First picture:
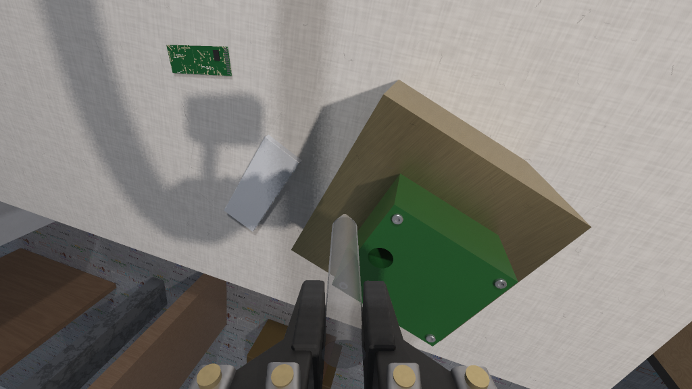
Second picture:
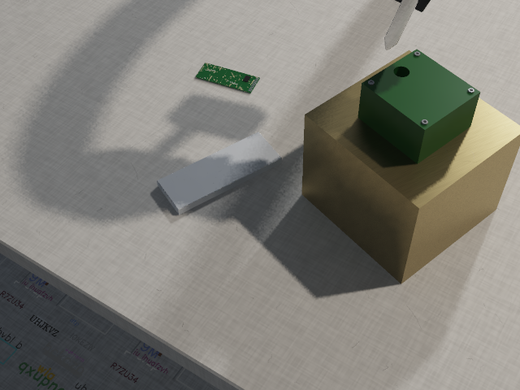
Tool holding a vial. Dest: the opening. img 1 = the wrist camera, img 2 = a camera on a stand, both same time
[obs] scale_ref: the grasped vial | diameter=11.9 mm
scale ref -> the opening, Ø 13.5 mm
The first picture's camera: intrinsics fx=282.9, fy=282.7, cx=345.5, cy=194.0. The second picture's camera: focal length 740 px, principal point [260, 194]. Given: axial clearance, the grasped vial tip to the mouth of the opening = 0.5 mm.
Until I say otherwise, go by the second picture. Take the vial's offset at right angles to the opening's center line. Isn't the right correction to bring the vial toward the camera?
Yes
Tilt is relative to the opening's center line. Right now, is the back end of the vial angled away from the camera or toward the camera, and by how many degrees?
Toward the camera, 2 degrees
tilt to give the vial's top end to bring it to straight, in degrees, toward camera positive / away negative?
-2°
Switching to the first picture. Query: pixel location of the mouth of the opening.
[380, 258]
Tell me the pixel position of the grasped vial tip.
[344, 216]
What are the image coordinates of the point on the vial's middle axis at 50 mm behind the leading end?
[344, 288]
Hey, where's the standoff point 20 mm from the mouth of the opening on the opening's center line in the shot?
[374, 284]
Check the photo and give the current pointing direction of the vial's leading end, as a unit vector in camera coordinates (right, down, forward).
[0.00, -0.43, 0.90]
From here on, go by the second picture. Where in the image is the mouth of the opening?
[401, 71]
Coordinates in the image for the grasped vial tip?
[386, 49]
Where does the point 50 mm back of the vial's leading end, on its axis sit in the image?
[407, 5]
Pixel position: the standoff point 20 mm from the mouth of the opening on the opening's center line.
[404, 53]
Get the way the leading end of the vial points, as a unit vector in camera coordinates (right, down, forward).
[-0.20, 0.55, 0.81]
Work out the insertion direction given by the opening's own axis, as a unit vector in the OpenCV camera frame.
[0.02, 0.62, 0.78]
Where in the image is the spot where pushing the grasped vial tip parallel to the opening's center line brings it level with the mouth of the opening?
[386, 49]
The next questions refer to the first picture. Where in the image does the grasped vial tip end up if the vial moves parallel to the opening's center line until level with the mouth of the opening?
[344, 216]
